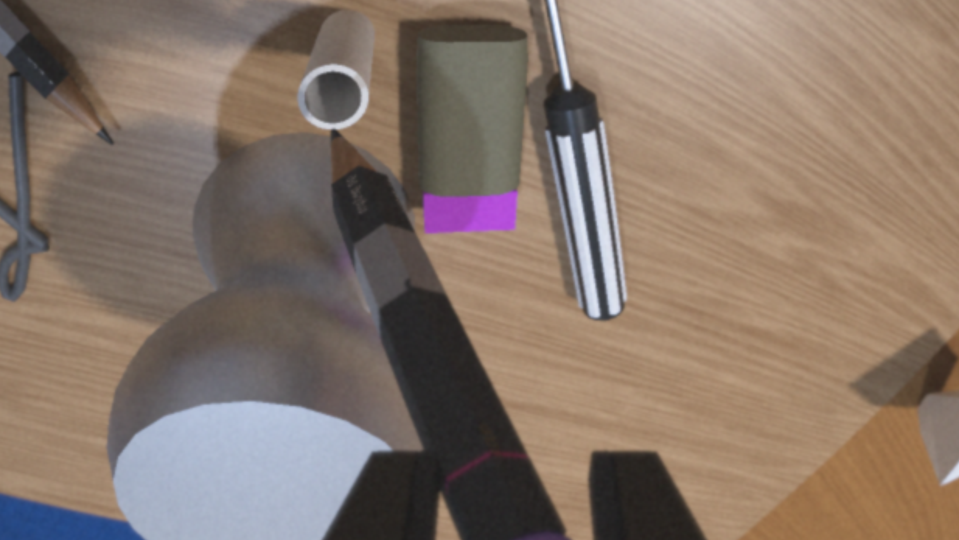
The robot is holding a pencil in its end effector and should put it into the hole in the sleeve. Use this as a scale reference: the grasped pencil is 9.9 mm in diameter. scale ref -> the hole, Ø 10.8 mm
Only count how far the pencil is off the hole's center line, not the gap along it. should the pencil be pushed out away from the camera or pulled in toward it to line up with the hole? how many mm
pulled in toward the camera, 3 mm
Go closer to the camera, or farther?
Closer.
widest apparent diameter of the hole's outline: 57 px
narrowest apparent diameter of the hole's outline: 52 px
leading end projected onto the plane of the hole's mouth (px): [337, 111]
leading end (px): [333, 130]
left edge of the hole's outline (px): [304, 93]
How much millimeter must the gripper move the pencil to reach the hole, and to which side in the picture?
1 mm to the left
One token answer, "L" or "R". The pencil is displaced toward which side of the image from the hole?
R
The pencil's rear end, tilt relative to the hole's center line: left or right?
right
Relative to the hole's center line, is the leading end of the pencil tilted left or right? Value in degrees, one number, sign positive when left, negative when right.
15
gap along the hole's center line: 9 mm
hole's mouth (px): [332, 97]
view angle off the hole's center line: 22 deg
